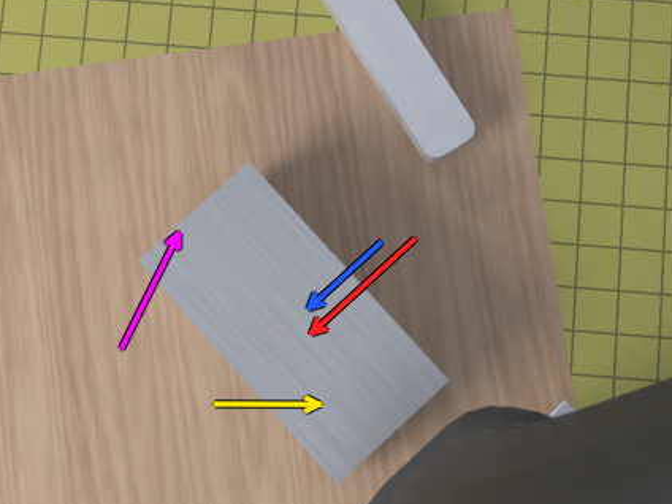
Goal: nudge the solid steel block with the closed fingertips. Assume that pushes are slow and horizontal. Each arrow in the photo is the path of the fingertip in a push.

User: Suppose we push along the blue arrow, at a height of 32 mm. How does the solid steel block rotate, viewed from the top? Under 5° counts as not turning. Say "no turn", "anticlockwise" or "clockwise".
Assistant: no turn
